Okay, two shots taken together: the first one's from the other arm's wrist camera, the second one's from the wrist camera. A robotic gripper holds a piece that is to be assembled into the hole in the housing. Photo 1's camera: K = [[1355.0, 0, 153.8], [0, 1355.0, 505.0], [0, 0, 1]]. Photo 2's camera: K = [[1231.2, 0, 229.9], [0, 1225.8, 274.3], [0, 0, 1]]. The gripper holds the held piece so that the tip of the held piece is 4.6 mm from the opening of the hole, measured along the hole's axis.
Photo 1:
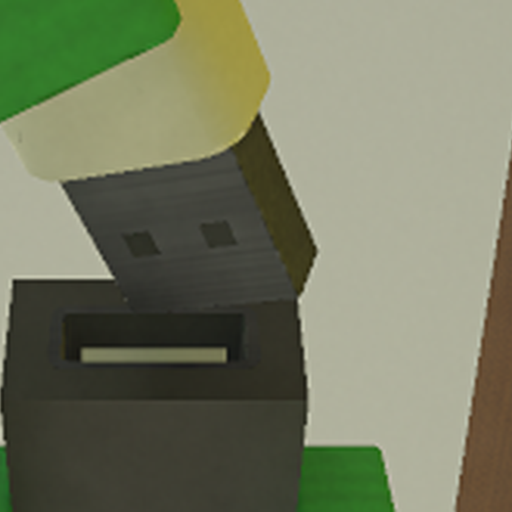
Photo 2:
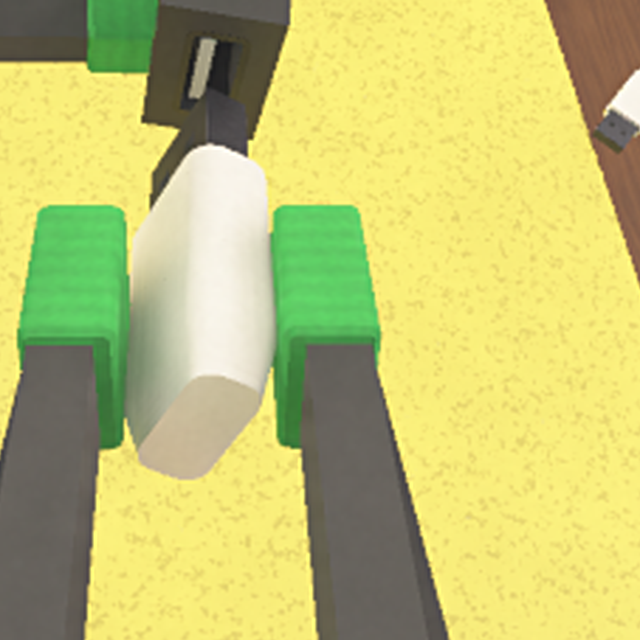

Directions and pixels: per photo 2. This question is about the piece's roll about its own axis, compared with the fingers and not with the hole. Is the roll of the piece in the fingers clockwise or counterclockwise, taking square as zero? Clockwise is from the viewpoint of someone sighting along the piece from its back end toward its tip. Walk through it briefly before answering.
Across its tip, its midline runs from [177, 130] to [216, 149]
Square in the fingers, that would run from [174, 140] to [219, 140]
So it's rolled about 29° clockwise
Answer: Clockwise
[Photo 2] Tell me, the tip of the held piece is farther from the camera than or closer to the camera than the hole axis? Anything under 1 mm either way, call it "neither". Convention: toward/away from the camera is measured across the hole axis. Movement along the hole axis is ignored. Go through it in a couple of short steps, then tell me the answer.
Photo 2: tip at [197, 140], hole at [210, 77]
Photo 1: tip at [224, 285], hole at [154, 337]
Let g be the gap along the axis, d the offset away from photo 2's camera, and s the offset to the right in photo 2
s ≈ -0.6 mm
In photo 2 it looks 6.3 mm out along the axis: 0.8 g + 0.6 d = 6.3
In photo 1 it looks 4.5 mm across the axis (right is positive): 1.0 d - 0.07 s = 4.5
Solving: g = 4.5 mm, d = 4.5 mm
Answer: Farther
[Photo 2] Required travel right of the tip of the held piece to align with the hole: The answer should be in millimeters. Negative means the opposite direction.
+0.6
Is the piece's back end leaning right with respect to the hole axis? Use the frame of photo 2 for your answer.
Yes
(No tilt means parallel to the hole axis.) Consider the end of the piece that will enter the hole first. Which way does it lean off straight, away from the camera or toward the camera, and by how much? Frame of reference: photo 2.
Away from the camera, 24°
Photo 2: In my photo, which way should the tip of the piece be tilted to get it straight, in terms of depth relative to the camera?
Toward the camera
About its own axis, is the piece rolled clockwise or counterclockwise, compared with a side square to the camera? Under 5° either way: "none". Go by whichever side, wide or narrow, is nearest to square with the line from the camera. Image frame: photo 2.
Clockwise
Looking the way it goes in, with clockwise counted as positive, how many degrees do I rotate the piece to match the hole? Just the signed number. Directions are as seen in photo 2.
-20
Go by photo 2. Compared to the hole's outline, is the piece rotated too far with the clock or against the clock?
with
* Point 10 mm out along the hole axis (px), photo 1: [154, 212]
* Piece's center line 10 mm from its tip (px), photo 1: [162, 158]
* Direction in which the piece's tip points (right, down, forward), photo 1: [0.40, 0.64, 0.66]
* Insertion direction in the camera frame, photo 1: [0.00, 0.67, 0.74]
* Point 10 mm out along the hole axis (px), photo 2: [200, 161]
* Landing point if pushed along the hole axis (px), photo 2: [201, 103]
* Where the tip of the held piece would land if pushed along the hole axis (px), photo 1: [222, 339]
